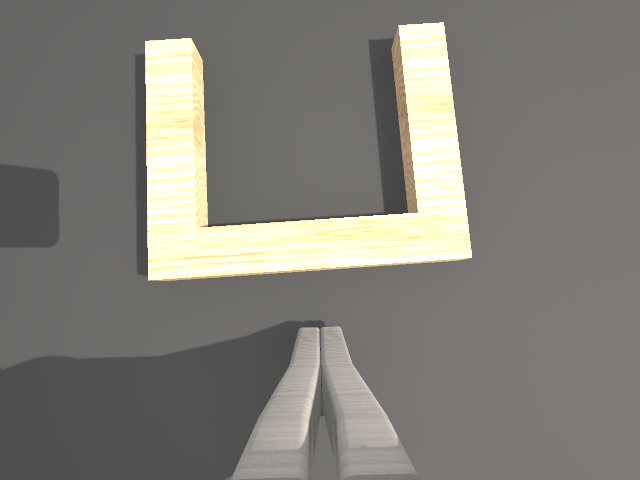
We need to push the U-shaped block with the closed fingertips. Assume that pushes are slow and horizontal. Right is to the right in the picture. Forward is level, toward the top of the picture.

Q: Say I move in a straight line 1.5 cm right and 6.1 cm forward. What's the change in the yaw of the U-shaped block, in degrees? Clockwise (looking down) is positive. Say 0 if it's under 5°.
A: -21

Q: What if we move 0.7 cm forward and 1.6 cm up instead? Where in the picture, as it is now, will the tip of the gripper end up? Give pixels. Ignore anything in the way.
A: [321, 334]

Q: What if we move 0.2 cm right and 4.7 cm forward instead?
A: [325, 214]
